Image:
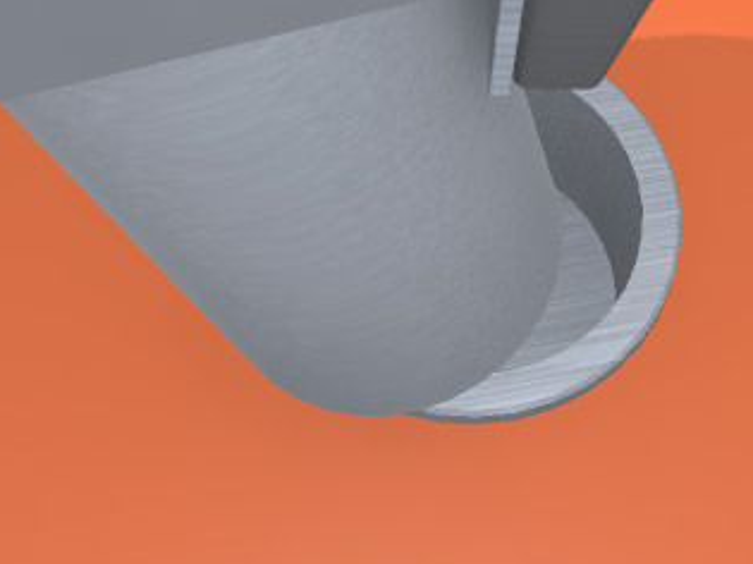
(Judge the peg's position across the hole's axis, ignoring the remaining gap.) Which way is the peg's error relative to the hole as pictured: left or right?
Left
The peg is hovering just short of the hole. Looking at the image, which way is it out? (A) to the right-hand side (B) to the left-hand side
B
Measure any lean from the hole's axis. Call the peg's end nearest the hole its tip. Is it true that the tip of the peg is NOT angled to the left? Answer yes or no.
yes
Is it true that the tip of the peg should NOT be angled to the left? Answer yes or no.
no
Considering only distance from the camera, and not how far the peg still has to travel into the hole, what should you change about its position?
Move it farther from the camera
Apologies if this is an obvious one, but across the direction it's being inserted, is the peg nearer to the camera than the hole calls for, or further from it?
nearer
